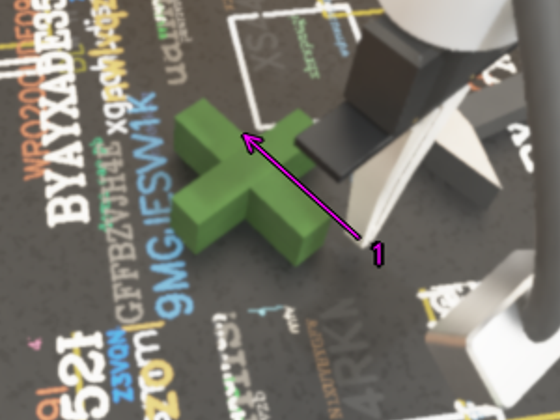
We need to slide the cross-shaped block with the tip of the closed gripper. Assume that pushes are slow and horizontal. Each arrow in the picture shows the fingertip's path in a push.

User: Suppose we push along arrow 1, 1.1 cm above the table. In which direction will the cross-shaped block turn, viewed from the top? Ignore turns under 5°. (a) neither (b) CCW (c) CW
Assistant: b
